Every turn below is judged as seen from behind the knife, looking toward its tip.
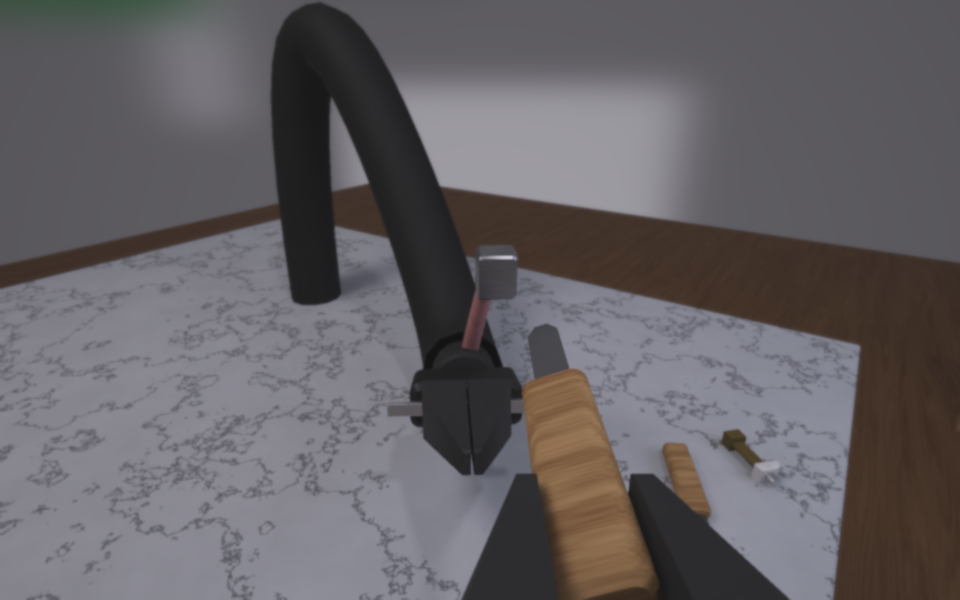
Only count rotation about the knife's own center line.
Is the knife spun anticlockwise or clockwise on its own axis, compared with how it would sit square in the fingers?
anticlockwise
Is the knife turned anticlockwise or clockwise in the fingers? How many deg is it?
19° anticlockwise
